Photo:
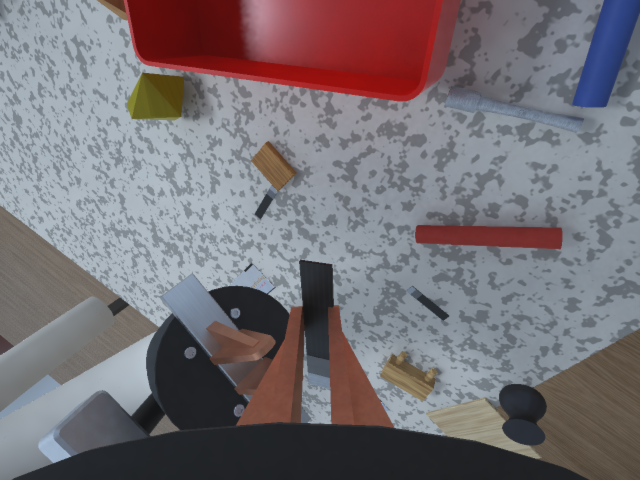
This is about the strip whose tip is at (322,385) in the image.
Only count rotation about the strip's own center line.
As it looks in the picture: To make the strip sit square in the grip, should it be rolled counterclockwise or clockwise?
counterclockwise
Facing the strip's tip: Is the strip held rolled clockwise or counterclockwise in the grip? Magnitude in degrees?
counterclockwise, 19°
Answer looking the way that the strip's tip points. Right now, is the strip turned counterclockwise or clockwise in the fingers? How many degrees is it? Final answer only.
clockwise, 19°
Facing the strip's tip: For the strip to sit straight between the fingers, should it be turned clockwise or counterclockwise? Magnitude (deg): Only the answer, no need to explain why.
clockwise, 19°
